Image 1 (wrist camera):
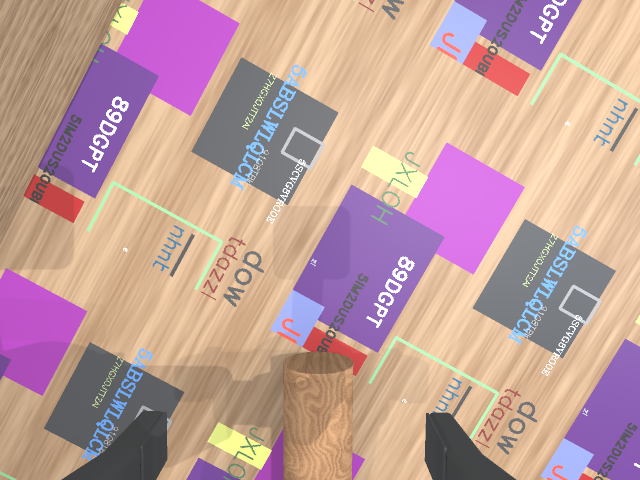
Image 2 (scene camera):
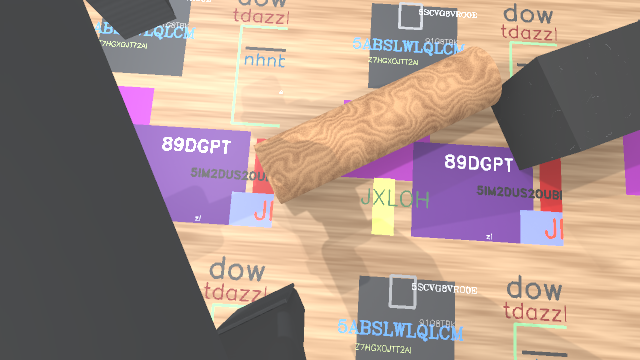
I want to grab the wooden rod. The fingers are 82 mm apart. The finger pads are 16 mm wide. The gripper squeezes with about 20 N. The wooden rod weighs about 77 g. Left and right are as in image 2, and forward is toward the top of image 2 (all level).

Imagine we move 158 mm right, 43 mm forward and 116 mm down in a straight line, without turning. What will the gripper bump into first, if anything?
The wooden rod
